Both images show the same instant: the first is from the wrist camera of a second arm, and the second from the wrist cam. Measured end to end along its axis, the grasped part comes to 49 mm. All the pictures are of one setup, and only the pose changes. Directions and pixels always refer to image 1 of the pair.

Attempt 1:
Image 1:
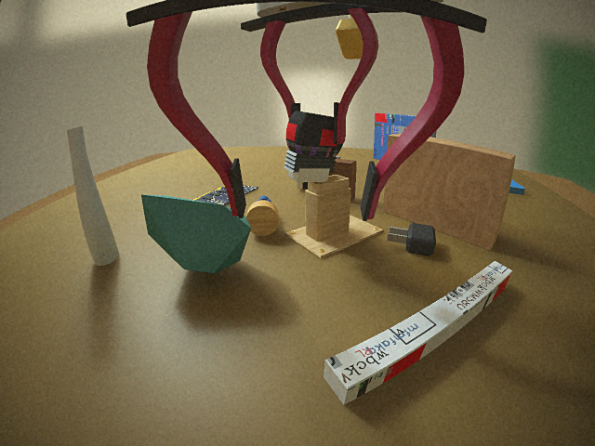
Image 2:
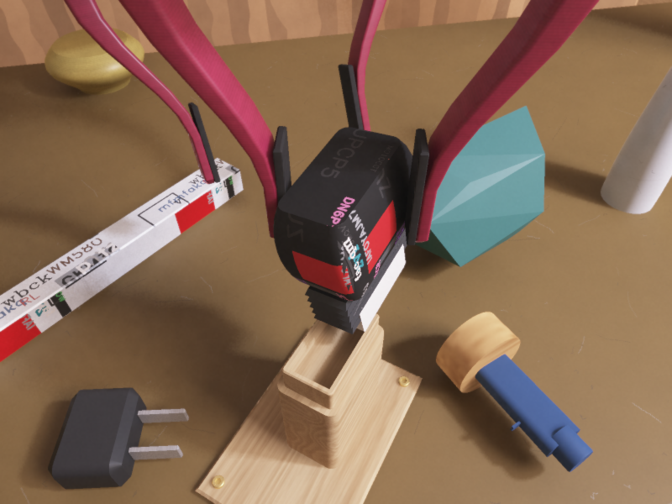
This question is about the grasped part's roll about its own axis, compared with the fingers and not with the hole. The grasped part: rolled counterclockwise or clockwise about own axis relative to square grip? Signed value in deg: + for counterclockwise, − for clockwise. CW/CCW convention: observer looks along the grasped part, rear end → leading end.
-29
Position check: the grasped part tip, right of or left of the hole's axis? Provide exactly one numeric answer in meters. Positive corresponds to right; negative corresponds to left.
-0.016
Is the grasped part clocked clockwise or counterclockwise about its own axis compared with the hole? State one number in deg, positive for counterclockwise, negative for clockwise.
-2
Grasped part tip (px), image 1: (307, 179)

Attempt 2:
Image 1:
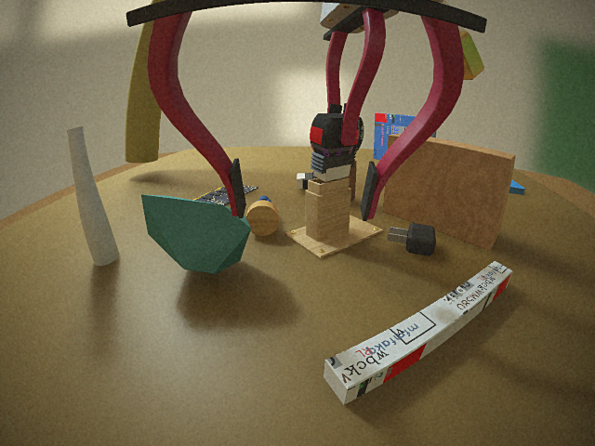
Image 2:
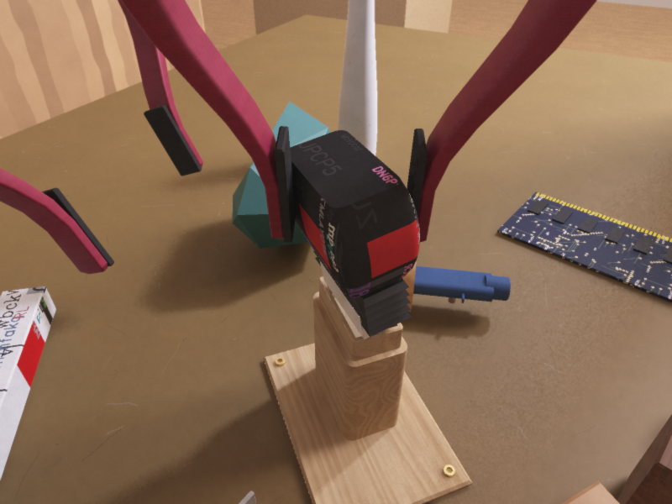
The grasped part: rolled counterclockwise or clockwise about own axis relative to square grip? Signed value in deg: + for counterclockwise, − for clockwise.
27
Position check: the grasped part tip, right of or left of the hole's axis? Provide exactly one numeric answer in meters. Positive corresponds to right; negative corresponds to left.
0.002
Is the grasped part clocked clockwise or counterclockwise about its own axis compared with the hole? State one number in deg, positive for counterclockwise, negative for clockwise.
4
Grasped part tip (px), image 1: (331, 176)

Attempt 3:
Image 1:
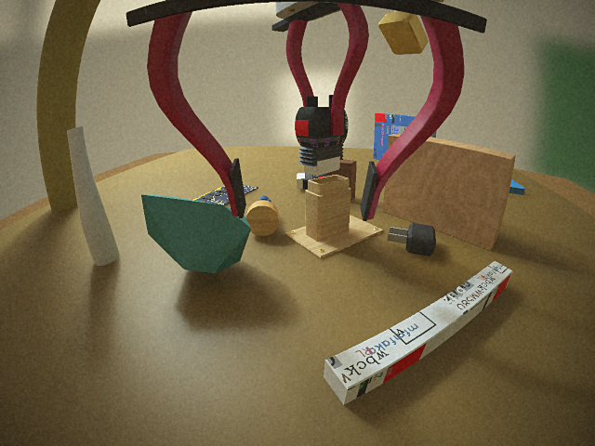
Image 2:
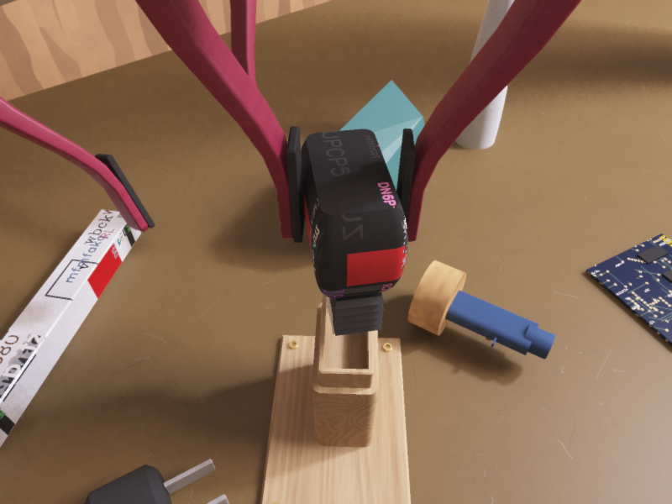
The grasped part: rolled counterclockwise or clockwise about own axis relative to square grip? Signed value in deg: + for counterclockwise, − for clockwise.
11
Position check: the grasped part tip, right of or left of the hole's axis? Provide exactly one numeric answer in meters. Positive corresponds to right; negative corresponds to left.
-0.005
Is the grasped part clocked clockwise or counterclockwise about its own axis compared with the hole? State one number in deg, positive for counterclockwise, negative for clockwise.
11
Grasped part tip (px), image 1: (322, 171)

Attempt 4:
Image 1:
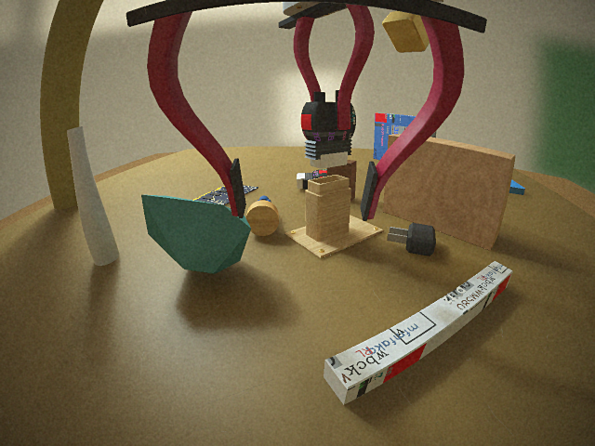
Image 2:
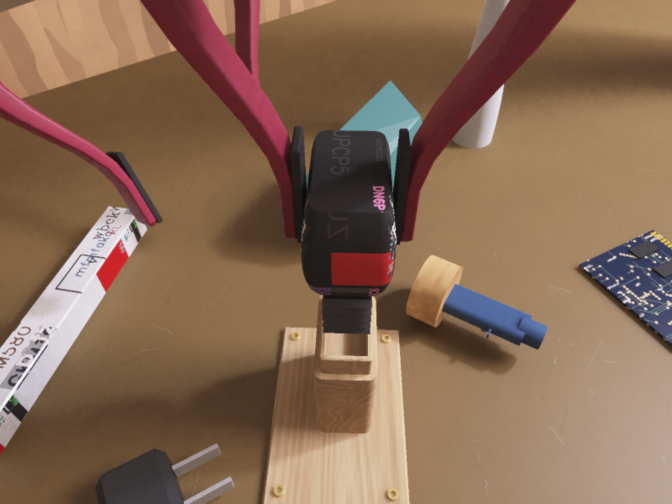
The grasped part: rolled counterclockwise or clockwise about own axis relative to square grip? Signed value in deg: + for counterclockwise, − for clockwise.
0
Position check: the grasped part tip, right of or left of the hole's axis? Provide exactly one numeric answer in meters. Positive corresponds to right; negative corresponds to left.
0.000
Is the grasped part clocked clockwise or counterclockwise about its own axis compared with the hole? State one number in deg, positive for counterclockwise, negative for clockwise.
0
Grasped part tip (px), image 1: (328, 165)

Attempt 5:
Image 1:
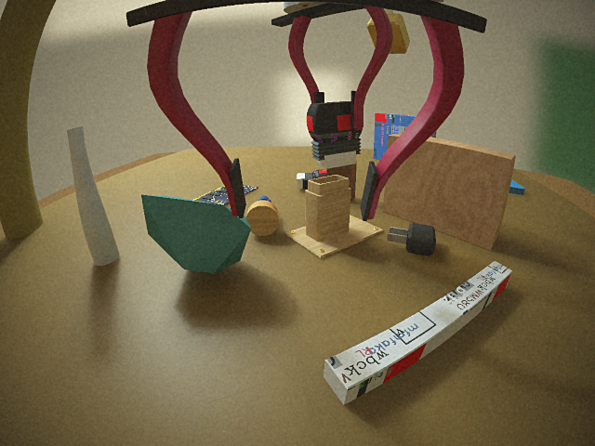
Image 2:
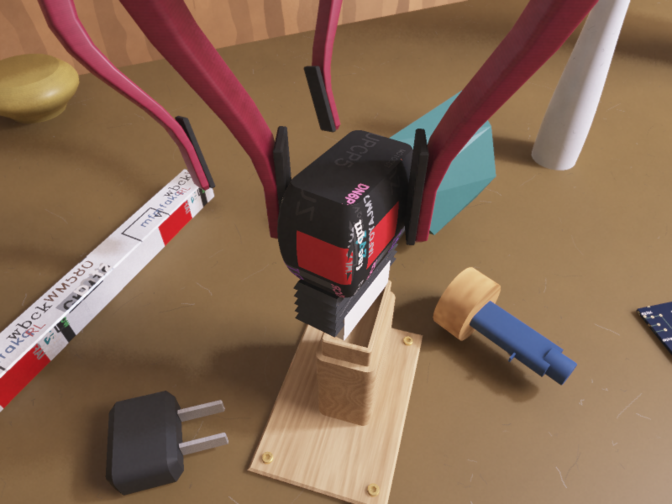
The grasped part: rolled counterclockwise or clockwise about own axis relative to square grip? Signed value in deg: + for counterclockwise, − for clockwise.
-29
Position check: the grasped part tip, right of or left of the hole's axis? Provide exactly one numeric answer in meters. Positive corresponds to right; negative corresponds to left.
0.007
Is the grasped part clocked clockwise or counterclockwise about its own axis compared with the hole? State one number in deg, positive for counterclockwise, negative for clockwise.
-15
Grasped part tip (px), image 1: (337, 164)

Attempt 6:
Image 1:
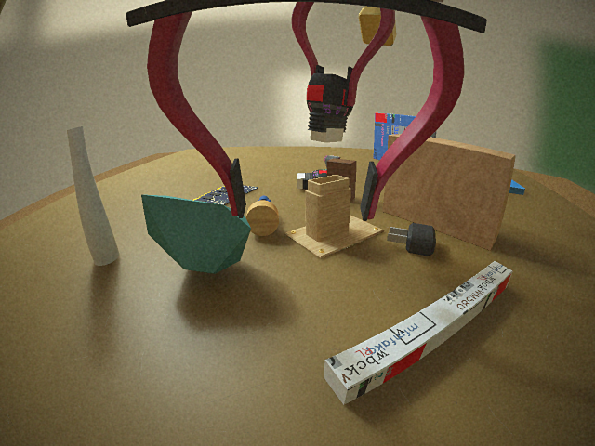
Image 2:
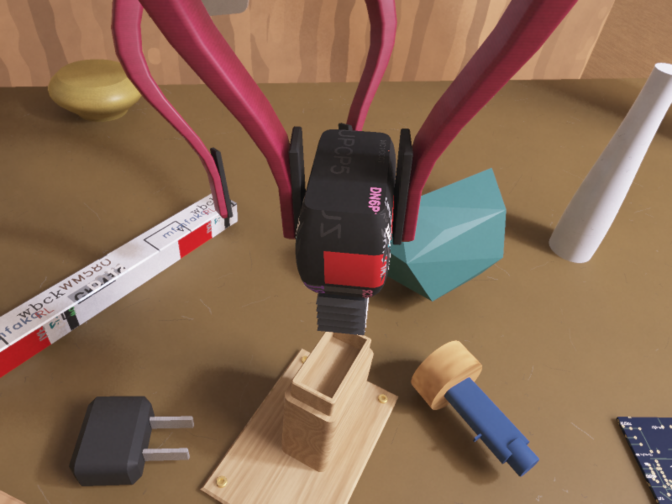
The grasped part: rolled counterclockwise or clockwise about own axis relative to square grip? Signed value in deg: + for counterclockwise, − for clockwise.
-5
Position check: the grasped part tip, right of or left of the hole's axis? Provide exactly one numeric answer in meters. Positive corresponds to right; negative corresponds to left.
-0.002
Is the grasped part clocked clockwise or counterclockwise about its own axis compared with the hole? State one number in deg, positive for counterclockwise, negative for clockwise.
20
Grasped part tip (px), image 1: (326, 140)
